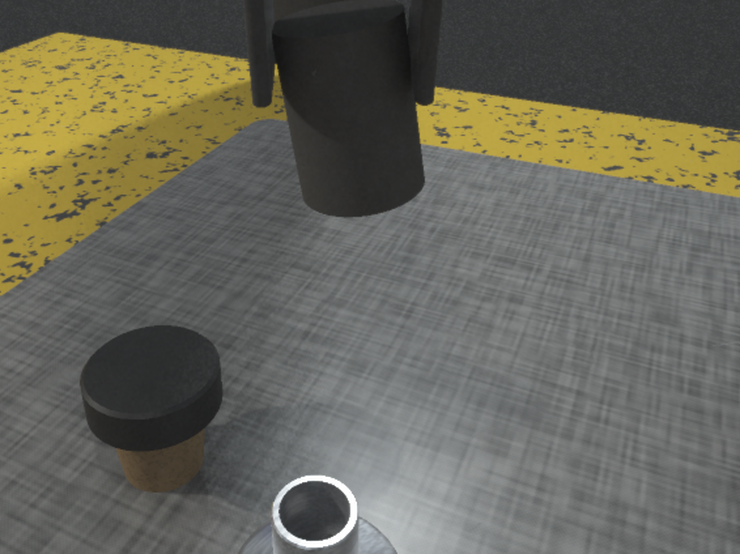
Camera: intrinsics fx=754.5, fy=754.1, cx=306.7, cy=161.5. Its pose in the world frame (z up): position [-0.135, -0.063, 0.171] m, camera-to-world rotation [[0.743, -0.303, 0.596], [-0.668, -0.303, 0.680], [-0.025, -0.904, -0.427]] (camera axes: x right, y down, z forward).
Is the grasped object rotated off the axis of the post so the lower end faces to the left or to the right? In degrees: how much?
Right, 8.4°
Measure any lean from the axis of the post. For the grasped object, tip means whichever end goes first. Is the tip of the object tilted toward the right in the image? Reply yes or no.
yes
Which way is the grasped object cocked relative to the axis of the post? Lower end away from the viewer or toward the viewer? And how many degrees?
Toward, 0.8°
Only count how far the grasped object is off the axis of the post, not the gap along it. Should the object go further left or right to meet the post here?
left
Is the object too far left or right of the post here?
right
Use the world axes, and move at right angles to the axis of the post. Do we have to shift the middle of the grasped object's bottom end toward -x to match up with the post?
Yes
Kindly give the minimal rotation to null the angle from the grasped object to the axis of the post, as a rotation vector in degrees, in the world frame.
[6, 5, 0]
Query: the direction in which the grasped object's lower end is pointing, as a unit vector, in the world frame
[0.10, -0.11, -0.99]
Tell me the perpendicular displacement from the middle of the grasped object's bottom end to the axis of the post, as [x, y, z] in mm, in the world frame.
[-18.7, -5.6, 0.0]
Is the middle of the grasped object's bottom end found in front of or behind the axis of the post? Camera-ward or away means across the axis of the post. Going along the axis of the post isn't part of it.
Behind
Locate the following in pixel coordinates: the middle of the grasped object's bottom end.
(363, 187)
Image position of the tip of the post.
(314, 509)
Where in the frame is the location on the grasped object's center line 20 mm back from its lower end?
(346, 83)
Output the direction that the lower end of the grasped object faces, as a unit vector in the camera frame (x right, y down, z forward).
[0.17, 0.90, 0.40]
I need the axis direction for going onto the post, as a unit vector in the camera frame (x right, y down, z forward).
[0.03, 0.90, 0.43]
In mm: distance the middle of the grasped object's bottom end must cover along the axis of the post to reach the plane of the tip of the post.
62 mm
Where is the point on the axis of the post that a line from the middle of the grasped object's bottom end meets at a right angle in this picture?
(306, 236)
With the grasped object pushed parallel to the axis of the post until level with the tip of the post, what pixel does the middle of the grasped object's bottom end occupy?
(361, 443)
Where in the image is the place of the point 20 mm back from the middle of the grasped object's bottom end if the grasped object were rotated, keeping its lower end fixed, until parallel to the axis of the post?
(364, 82)
